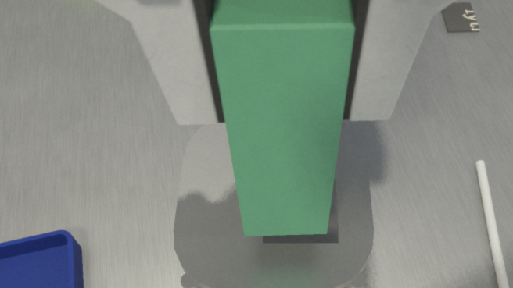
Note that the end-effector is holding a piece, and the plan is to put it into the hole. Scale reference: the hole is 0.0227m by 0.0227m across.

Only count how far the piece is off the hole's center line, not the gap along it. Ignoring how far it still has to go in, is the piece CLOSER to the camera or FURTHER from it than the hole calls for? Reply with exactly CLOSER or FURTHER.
CLOSER
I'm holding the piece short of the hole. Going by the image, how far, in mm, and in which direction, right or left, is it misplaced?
5 mm, left
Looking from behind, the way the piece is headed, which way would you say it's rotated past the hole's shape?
Counterclockwise.
